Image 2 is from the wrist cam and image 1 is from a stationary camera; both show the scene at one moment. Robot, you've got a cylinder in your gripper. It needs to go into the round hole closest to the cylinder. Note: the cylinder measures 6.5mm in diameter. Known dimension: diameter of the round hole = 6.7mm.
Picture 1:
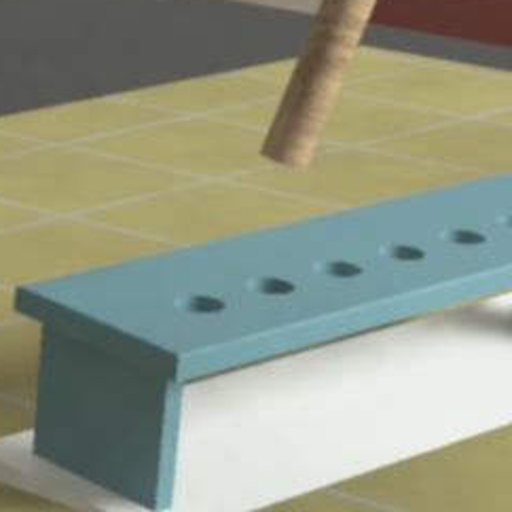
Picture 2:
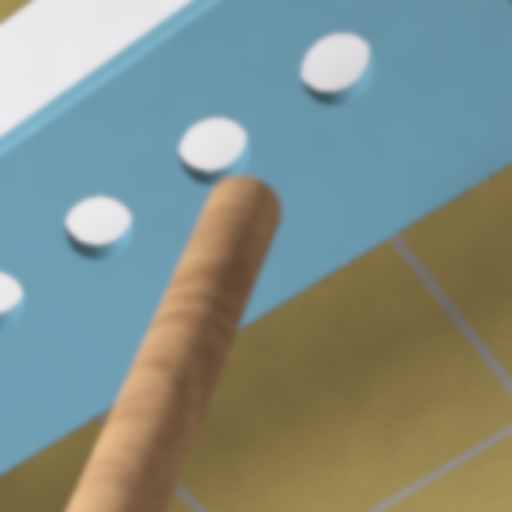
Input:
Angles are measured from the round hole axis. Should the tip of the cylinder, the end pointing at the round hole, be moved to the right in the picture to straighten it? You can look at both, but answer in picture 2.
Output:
No
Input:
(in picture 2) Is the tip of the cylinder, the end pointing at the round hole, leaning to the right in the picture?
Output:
Yes
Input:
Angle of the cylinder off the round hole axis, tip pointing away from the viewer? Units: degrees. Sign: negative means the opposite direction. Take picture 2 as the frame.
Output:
-1
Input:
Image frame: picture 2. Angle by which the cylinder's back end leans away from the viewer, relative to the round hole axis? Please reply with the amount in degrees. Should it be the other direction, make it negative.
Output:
1
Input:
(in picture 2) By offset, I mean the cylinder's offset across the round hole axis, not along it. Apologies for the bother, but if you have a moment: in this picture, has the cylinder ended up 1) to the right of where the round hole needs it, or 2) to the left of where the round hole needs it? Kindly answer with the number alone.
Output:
1
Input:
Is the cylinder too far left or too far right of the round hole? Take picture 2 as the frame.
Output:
right
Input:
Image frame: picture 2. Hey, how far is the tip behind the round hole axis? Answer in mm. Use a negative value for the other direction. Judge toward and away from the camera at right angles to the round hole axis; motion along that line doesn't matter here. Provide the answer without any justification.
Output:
-3
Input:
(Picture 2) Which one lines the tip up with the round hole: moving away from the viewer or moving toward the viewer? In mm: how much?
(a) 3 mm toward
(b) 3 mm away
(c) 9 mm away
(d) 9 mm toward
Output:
b
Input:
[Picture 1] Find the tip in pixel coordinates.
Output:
[282, 162]
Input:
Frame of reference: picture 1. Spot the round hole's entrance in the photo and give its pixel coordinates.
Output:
[270, 285]
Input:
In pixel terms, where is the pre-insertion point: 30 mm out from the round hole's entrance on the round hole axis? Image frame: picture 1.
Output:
[292, 72]
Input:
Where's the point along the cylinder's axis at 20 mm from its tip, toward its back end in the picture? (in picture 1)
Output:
[339, 22]
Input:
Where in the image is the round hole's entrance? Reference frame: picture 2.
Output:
[214, 152]
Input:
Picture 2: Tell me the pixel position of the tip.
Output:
[245, 209]
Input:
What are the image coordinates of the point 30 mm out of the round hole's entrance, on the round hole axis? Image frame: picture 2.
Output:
[246, 309]
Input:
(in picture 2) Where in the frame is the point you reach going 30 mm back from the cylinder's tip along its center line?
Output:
[153, 425]
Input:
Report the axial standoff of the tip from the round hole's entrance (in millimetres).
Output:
19 mm
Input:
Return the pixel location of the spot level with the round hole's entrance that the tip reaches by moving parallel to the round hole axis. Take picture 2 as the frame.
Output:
[225, 120]
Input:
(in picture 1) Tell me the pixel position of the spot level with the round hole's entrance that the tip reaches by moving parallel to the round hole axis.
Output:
[269, 293]
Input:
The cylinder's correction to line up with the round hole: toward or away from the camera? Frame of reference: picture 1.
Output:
Away
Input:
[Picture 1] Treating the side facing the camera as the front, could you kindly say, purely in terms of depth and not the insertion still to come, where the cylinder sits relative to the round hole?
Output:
In front of it
